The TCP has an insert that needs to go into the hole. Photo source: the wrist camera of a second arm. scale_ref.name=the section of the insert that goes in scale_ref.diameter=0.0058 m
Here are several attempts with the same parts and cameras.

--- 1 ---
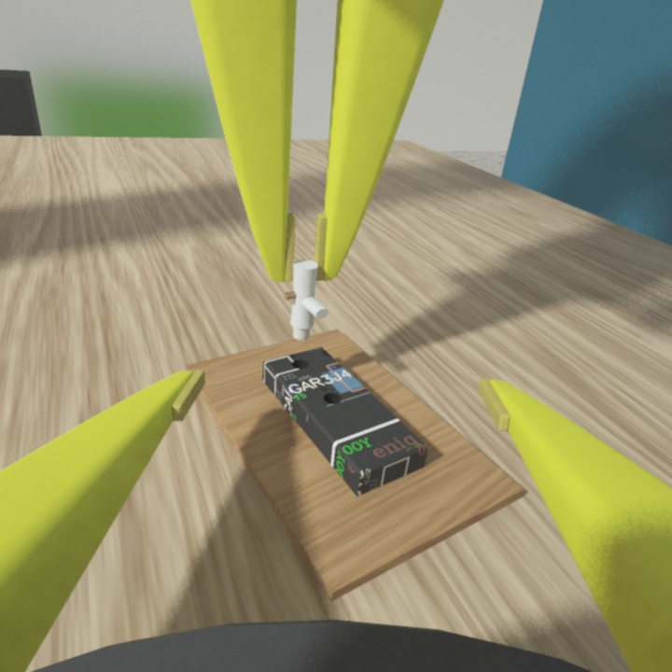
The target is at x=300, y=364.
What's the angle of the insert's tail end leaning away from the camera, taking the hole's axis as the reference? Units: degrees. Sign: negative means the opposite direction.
0.0
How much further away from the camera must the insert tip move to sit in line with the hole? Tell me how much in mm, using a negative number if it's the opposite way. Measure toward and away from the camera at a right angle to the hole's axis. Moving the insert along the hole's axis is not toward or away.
0

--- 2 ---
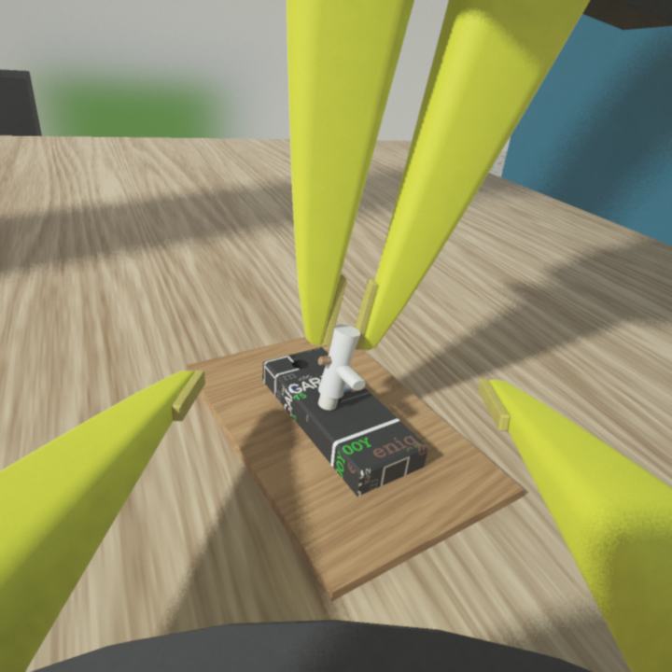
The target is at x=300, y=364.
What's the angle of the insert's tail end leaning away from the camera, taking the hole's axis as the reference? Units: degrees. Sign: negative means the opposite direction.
6.6
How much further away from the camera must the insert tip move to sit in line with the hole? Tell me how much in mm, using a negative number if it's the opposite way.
23

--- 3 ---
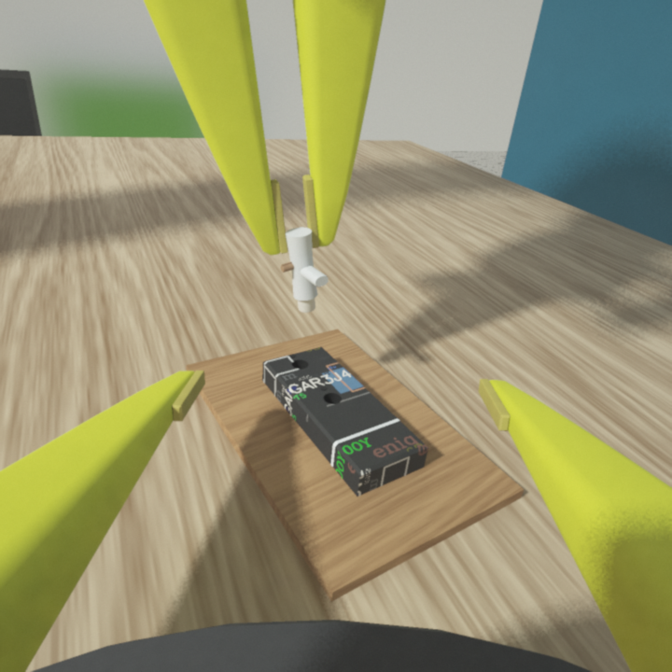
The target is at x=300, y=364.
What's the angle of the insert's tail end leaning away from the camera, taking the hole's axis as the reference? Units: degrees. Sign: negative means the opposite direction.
-2.2
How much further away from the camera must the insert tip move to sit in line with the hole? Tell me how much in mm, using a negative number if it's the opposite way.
1
